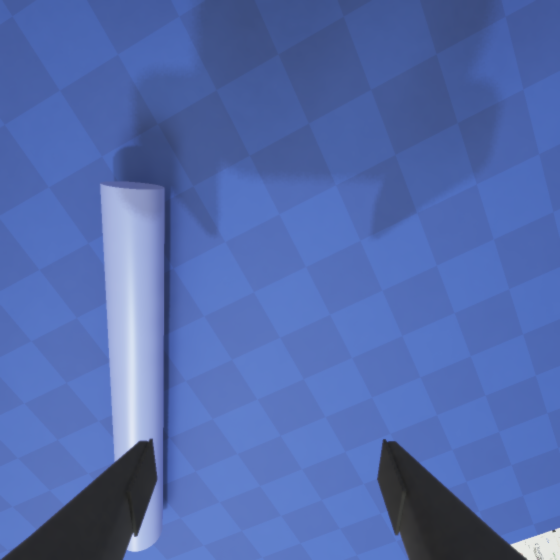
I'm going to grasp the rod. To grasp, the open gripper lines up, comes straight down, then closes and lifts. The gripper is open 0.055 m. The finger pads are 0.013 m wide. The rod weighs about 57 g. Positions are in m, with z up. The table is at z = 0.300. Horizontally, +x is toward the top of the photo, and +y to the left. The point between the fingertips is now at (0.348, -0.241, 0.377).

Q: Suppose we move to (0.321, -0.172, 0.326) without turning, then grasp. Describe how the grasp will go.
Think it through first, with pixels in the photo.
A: Open fingertips: (29, 412) and (168, 413)
Their height above the table: 0.026 m
Way in: clear.
Between the pads: nothing. They close 0.005 m short of it.
Answer: The fingers miss it, and close on air.

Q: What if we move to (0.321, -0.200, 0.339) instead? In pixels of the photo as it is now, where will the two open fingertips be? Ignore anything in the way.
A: (83, 436) and (234, 437)

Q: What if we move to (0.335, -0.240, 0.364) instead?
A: (171, 459) and (359, 460)

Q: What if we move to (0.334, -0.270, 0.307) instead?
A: (274, 355) and (397, 356)
